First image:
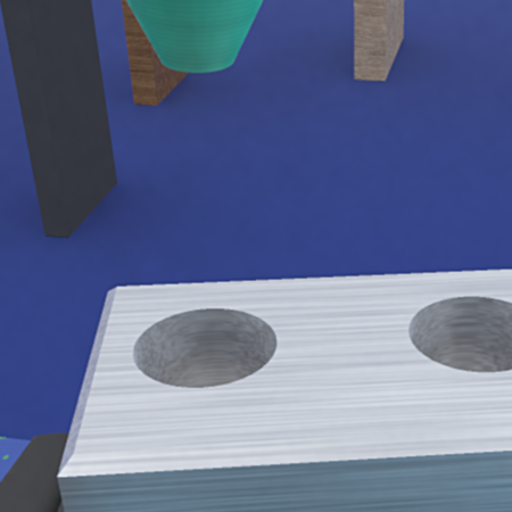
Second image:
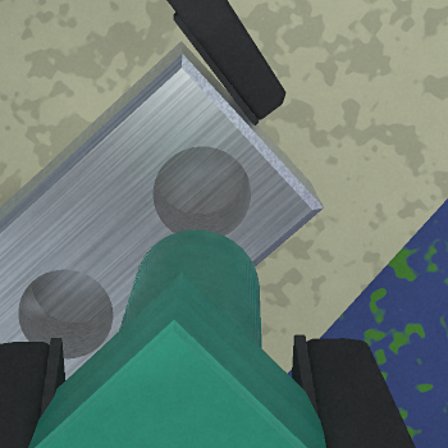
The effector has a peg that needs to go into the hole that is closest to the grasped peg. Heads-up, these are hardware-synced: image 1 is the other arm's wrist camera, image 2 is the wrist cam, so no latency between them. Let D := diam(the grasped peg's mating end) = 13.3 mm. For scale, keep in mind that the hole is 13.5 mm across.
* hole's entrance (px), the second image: (202,194)
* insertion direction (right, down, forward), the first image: [0.00, 0.87, 0.50]

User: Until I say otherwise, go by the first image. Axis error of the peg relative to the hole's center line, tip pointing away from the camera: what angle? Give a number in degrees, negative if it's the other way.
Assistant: +2.9

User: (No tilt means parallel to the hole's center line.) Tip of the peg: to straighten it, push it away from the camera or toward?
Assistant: Toward
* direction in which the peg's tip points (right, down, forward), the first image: [-0.05, 0.84, 0.54]
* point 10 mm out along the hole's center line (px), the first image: (196,251)

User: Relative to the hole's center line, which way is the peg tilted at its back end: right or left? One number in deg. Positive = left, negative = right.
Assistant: -2.4

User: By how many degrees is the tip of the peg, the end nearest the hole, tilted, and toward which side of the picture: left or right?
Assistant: 2.4° to the left
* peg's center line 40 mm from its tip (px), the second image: (179,427)
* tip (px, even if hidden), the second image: (200,265)
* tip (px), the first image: (197,60)
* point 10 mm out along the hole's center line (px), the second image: (204,214)
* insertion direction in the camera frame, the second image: [0.01, -0.25, 0.97]
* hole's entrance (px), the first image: (205,345)
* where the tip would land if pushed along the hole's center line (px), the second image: (195,203)
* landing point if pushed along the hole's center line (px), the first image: (222,342)

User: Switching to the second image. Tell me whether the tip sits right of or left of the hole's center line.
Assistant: left

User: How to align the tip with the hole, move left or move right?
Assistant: right

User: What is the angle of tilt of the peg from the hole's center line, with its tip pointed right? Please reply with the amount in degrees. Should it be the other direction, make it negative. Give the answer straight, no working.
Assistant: +3.7

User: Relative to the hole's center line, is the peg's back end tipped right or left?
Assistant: left
